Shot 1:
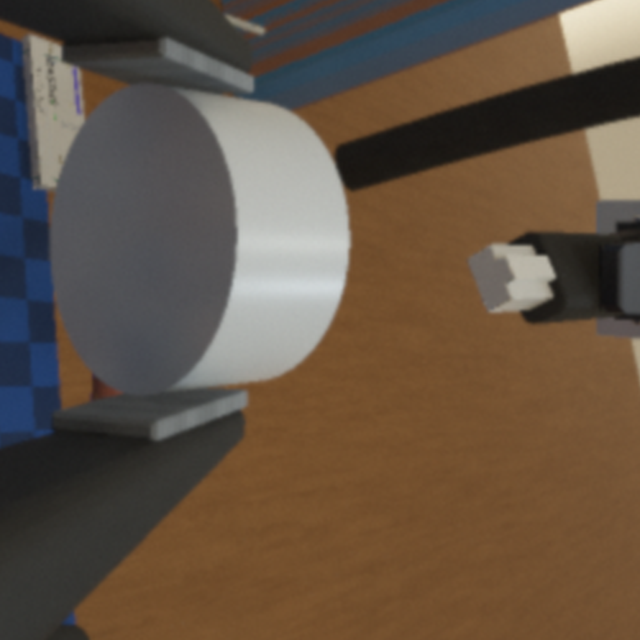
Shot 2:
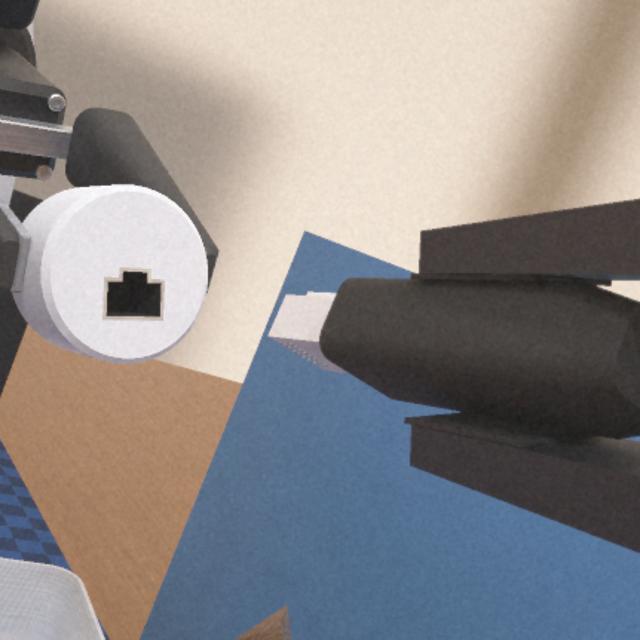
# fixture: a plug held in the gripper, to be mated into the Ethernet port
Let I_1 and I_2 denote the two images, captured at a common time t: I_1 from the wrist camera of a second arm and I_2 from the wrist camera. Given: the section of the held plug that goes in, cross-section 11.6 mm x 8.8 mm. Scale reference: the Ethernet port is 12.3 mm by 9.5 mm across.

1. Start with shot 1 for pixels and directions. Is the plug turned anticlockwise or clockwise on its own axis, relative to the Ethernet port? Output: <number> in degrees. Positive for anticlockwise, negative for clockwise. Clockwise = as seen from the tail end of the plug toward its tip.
-26
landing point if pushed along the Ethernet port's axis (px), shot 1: (226, 284)
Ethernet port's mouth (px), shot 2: (134, 299)
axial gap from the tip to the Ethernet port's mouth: 68 mm
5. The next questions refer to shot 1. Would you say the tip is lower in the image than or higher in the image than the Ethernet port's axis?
lower
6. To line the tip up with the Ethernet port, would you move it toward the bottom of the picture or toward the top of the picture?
up
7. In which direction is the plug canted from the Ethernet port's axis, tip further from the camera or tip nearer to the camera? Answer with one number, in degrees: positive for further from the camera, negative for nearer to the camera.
2
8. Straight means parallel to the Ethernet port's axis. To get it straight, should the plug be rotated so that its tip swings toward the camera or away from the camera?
Toward the camera
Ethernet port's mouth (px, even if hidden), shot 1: (227, 237)
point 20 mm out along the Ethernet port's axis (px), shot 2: (180, 306)
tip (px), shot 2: (304, 333)
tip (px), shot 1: (488, 278)
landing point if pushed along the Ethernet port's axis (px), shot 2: (104, 299)
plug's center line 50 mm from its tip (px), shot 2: (604, 364)
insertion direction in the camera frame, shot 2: [-0.65, -0.12, 0.75]
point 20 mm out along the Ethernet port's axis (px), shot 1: (322, 240)
